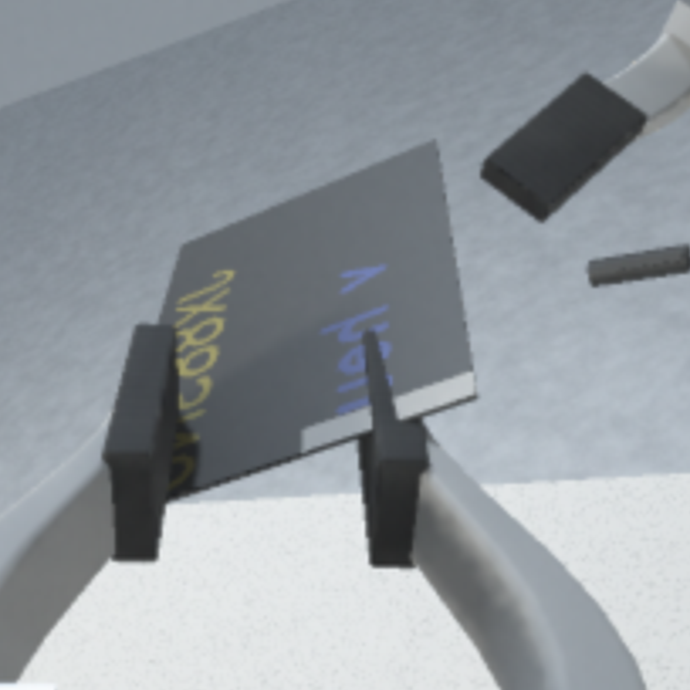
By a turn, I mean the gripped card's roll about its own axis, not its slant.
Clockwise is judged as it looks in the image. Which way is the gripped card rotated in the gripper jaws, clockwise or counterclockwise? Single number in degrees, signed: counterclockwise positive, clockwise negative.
26.7

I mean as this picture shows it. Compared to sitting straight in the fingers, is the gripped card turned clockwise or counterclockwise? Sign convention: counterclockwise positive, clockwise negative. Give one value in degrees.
26.7

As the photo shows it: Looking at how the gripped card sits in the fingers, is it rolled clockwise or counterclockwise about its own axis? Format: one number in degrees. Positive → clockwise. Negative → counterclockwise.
-26.7

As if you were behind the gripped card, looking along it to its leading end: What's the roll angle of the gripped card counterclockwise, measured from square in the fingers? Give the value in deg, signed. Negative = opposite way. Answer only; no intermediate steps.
26.7
